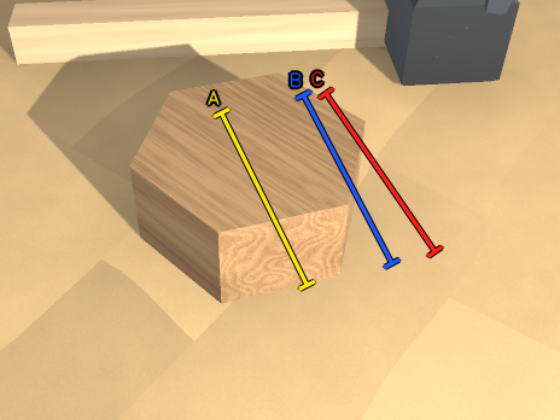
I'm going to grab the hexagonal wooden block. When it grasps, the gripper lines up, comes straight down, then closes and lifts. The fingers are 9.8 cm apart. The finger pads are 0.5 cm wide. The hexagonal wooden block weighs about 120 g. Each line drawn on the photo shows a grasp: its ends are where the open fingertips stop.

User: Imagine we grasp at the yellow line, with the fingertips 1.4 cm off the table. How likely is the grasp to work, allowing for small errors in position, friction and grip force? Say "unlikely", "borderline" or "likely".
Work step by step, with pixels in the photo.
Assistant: Open fingertips: (221, 112) and (306, 285)
Way in: clear.
The fingers overlap it by 2.3 cm from their tips.
Width at the pads: 7.7 cm
Once gripped, the pads press on it head-on.
Weight: about 120 g
Center of mass: (252, 179), 0.3 cm horizontally from the middle of where it's gripped
The pads can hold that.
Answer: likely
